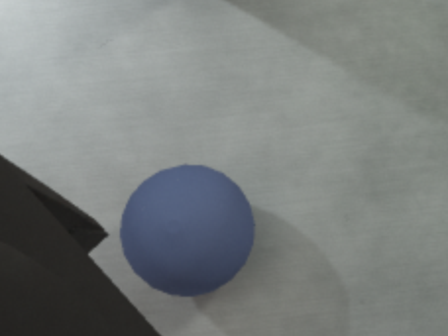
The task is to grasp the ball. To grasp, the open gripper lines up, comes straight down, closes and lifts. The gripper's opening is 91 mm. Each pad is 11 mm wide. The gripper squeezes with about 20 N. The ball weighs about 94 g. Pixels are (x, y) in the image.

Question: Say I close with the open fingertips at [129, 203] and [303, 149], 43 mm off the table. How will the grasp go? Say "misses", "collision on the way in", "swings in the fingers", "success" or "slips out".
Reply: collision on the way in
